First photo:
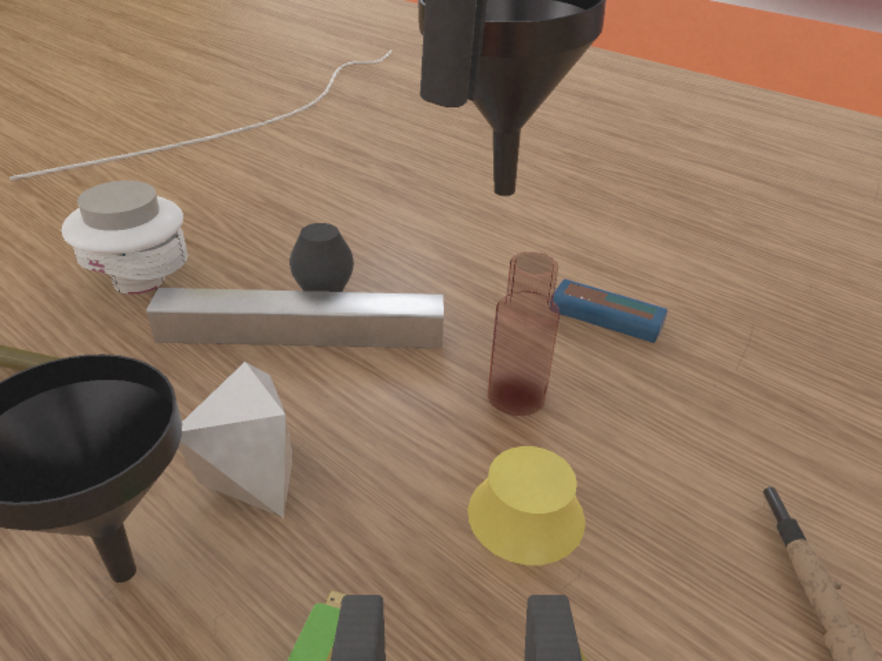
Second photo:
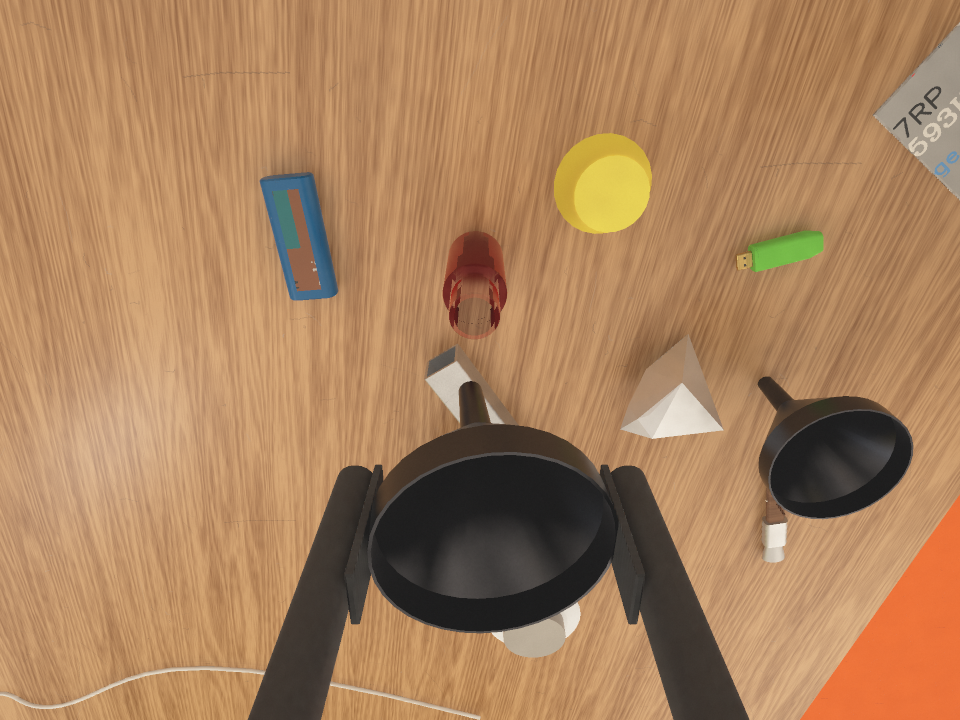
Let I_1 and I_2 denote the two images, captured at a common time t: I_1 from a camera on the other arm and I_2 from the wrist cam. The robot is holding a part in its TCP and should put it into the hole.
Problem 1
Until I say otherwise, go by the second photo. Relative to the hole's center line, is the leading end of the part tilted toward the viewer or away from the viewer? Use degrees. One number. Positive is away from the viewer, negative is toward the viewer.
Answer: -0.8
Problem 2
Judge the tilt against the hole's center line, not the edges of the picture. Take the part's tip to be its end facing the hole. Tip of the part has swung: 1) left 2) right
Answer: 1
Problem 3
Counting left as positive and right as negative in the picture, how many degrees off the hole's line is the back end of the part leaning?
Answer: -5.6°
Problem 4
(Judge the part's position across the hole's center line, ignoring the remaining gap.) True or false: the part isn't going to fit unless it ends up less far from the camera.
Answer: True
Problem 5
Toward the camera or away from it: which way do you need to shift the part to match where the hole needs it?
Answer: Toward
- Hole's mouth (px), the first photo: (534, 263)
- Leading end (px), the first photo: (504, 190)
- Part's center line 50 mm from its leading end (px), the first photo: (509, 59)
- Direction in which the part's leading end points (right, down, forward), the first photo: [0.02, 0.75, 0.66]
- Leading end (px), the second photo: (470, 391)
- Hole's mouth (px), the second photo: (474, 316)
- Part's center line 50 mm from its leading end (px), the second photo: (485, 489)
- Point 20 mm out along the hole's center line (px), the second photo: (473, 340)
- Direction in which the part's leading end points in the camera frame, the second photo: [-0.10, -0.48, 0.87]
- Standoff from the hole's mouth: 25.9 mm
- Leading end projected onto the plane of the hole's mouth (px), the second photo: (471, 356)
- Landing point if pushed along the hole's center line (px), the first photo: (498, 249)
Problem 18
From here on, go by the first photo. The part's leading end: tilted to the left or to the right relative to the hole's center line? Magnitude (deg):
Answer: Right, 3.1 degrees
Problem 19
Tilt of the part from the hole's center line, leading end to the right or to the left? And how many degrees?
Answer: Right, 3.1 degrees
